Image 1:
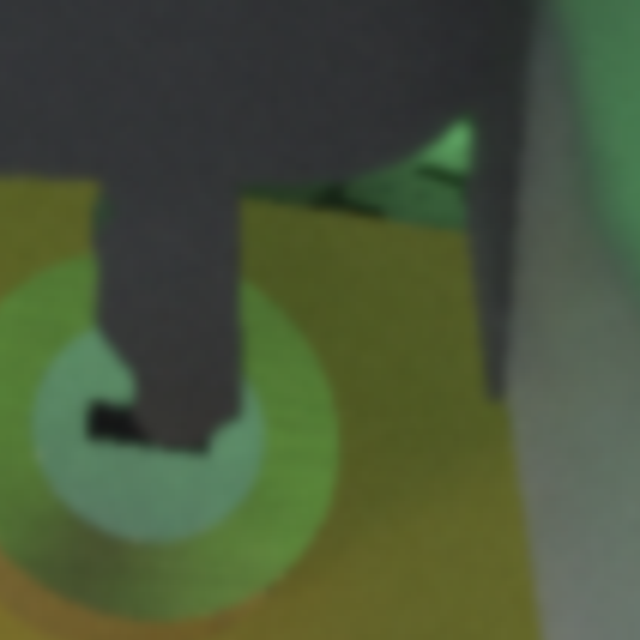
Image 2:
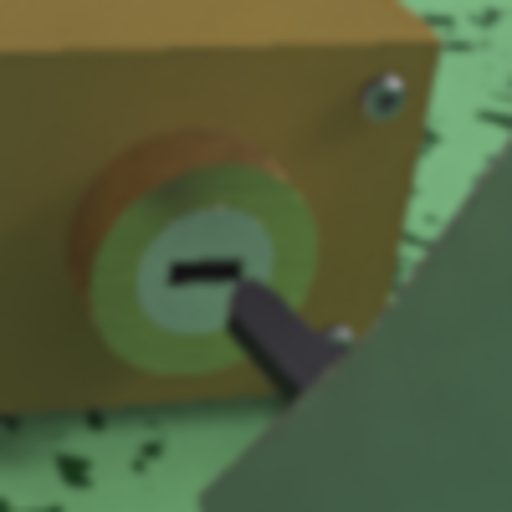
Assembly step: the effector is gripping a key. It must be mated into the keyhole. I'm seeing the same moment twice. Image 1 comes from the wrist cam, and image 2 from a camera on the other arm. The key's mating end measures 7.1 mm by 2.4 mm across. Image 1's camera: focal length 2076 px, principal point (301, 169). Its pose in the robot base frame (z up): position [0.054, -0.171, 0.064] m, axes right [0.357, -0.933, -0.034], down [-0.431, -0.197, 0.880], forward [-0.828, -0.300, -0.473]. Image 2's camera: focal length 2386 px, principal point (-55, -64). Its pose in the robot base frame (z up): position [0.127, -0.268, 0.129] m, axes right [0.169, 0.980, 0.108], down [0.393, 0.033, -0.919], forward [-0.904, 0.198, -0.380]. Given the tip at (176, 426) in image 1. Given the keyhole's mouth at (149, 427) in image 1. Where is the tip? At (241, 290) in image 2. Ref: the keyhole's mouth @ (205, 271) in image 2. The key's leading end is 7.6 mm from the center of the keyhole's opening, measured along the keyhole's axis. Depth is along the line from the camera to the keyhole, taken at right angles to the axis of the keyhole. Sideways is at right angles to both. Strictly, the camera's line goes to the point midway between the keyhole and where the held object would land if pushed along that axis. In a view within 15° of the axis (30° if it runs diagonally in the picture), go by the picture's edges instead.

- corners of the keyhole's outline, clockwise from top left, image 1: (87, 397), (214, 413), (211, 457), (83, 441)
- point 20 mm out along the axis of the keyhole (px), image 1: (230, 283)
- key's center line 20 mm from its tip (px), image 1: (159, 196)
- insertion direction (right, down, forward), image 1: [-0.26, 0.45, 0.86]
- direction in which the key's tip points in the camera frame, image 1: [-0.01, 0.61, 0.79]
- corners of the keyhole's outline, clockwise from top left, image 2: (170, 261), (245, 257), (240, 282), (166, 286)
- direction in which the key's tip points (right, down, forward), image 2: [-0.48, -0.52, 0.70]
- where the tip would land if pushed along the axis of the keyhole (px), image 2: (208, 245)
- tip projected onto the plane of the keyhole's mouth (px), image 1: (148, 473)
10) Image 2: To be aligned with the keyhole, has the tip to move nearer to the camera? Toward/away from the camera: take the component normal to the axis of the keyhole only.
no
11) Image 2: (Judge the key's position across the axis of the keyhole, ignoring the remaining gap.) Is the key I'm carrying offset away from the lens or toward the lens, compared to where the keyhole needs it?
It's offset toward the lens.
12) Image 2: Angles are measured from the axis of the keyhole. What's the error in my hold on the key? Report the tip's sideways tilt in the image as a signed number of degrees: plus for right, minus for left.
-5°
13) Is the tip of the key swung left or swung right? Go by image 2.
It's swung left.
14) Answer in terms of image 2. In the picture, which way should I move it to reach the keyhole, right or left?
left
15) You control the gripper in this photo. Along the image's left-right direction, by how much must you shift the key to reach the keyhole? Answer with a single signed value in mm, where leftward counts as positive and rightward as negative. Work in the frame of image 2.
+2 mm
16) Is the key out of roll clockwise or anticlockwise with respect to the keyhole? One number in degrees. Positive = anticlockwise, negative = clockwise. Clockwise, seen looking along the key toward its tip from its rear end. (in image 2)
0
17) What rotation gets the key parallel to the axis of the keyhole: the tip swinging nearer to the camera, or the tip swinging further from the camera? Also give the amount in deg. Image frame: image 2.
further, 16°
